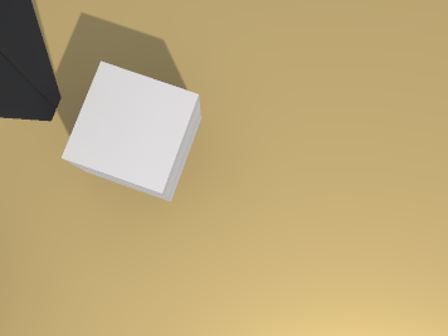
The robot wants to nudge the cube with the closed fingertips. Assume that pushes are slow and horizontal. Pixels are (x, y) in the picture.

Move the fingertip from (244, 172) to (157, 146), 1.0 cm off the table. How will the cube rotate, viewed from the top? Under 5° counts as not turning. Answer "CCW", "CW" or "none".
none
